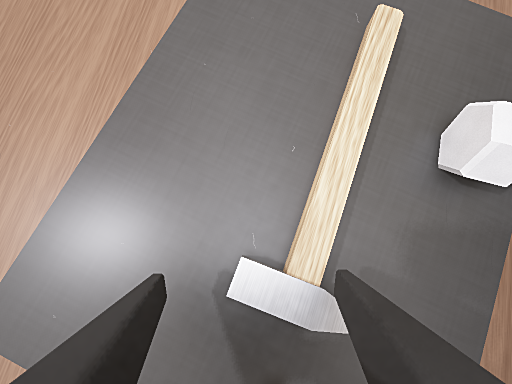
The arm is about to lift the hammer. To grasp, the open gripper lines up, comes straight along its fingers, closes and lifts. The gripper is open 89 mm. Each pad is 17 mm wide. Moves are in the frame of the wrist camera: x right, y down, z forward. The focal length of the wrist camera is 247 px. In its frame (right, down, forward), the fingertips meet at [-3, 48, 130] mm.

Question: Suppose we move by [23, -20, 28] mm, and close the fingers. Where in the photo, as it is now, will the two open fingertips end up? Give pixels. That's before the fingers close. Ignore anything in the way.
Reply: [218, 237] and [357, 234]

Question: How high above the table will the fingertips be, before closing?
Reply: 18 mm

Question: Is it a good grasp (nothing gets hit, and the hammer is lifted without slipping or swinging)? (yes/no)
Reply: no

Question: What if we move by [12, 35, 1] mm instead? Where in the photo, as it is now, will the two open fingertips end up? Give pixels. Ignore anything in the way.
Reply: [189, 351] and [356, 346]

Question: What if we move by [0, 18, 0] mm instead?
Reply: [165, 320] and [334, 315]
